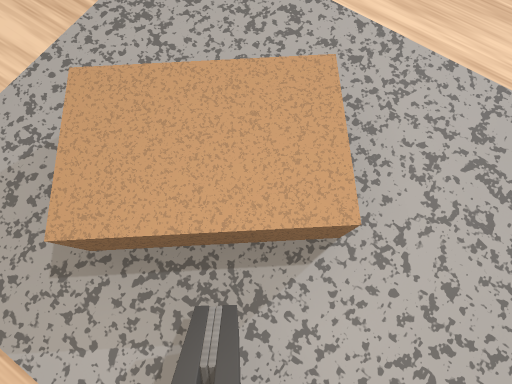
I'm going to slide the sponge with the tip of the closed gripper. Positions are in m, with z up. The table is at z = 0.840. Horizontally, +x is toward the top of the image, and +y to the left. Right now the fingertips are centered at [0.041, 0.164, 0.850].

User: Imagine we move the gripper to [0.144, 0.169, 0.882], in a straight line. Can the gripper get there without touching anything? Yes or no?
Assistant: No
